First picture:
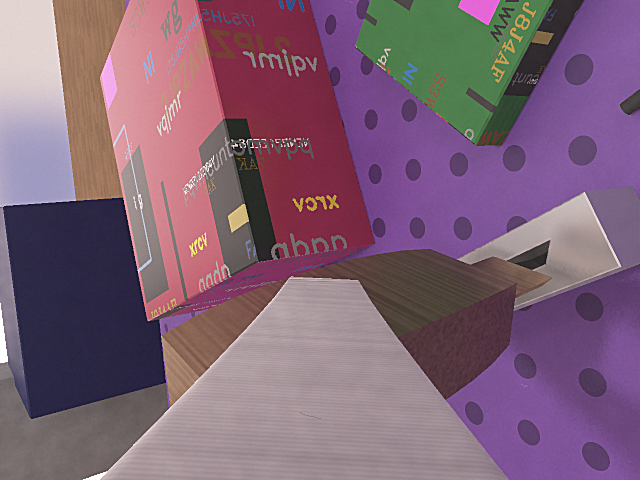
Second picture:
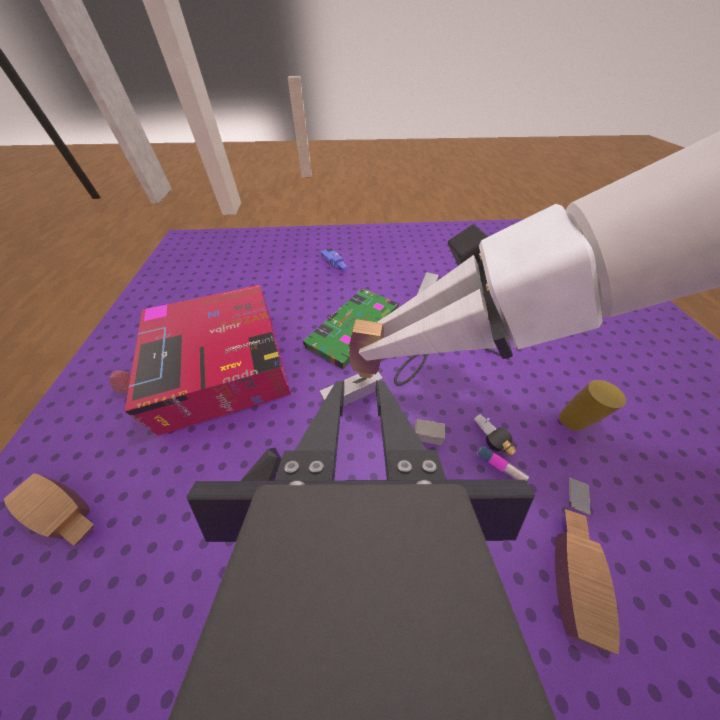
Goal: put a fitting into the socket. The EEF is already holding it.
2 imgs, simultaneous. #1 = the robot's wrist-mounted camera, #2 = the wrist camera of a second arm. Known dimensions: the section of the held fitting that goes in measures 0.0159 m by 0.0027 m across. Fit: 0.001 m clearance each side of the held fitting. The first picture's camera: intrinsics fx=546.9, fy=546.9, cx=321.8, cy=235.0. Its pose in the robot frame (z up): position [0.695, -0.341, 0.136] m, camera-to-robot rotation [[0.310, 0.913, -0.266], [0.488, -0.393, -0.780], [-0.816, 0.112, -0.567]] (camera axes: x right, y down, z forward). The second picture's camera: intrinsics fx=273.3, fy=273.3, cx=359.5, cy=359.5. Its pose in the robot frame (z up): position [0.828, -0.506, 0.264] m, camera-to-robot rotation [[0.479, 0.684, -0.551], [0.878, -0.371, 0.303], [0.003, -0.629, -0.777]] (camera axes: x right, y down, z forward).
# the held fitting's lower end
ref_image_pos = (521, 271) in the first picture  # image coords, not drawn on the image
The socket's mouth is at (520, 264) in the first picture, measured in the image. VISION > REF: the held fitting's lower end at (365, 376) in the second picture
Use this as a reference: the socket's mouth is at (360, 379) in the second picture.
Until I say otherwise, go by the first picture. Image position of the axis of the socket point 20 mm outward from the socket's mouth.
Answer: (465, 277)
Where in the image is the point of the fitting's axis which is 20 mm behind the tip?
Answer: (464, 295)
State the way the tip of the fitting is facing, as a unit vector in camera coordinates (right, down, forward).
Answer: [0.80, -0.21, 0.55]
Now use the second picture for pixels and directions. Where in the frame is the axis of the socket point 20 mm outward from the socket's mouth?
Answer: (360, 368)
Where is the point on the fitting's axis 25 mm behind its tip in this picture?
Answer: (365, 364)
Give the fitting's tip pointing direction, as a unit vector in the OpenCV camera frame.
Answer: [-0.01, 0.55, 0.84]
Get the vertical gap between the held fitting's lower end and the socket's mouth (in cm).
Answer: 0.61
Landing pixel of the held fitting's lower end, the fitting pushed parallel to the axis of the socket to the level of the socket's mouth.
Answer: (365, 379)
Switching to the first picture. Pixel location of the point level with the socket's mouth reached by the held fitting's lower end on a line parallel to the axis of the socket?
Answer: (537, 267)
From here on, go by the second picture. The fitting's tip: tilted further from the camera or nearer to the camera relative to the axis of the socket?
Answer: further
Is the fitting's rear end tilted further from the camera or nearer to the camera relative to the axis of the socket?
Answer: nearer
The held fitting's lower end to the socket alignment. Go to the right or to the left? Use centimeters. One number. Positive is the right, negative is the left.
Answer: -0.47
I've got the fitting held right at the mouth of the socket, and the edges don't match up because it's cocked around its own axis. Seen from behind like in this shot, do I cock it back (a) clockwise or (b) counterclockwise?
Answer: b
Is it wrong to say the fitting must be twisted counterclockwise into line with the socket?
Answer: No
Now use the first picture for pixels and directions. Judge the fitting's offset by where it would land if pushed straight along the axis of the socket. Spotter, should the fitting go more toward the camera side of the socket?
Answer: No
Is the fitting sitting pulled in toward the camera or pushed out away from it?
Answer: Pulled in toward the camera, 4.4 mm.
